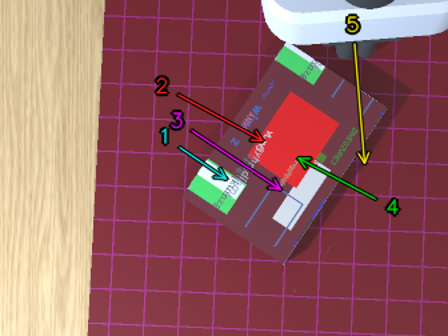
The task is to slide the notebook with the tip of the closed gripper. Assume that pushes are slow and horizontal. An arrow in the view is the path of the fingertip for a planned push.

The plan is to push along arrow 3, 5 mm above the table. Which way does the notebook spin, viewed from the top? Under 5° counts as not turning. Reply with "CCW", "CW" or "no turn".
CCW
